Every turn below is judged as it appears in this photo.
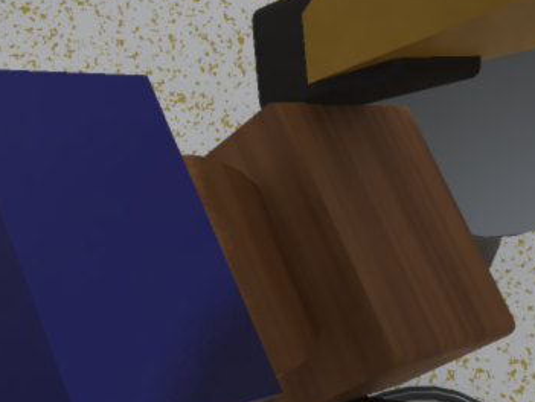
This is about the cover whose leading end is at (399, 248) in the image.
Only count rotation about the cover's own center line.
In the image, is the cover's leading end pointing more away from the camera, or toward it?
Away
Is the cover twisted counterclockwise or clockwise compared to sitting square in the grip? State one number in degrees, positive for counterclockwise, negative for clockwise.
24
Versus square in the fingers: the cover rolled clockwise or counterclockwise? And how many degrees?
Counterclockwise, 24°
